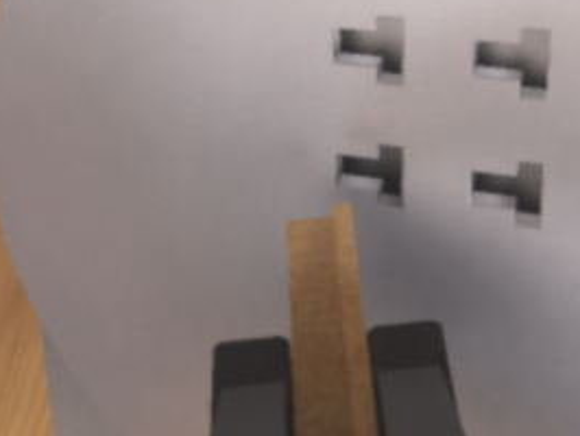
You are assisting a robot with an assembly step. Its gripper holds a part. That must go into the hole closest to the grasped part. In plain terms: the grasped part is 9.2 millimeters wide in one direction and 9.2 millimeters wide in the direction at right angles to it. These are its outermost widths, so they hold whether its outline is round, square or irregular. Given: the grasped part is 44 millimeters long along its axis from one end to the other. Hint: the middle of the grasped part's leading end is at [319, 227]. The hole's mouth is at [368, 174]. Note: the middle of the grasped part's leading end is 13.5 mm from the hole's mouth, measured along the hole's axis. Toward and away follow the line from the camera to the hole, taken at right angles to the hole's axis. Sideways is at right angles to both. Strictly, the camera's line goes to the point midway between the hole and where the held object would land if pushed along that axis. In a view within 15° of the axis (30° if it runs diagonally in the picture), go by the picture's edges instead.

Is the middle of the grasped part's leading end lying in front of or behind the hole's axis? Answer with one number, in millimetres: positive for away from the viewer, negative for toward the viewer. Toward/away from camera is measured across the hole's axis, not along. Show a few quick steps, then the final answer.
Tip at [319, 227], hole at [368, 174]
Gap along the axis ≈ 13.5 mm
Pushed straight in, it lands at [345, 178]
Its miss has a component of 14.5 px away from the viewer
Scale that way ≈ 5.49 px/mm
Offset = 14.5 / 5.49 = 2.6 mm
Answer: 2.6

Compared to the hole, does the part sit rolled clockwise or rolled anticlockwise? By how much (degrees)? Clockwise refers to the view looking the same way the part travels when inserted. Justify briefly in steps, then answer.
Across its tip, its midline runs from [287, 230] to [351, 224]
Matched to the hole, that would run from [287, 230] to [351, 224]
So it's rolled about 0°
Answer: 0 degrees

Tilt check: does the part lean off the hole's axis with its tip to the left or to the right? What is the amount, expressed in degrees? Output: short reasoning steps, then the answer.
Tip at [319, 227]
20 mm back along its center line: [329, 356]
If it were straight, that would be at [271, 319]
The difference has a component of 69.3 px to the right
At about 8.17 px/mm, that's 69.3 / 8.17 = 8.5 mm
Its back end leans asin(8.5 / 20) = 25° that way, so its tip points to the left
Answer: Left, 25 degrees

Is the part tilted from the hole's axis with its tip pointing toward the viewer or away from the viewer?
Toward
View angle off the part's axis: 51 degrees
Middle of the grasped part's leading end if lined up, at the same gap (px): [345, 223]
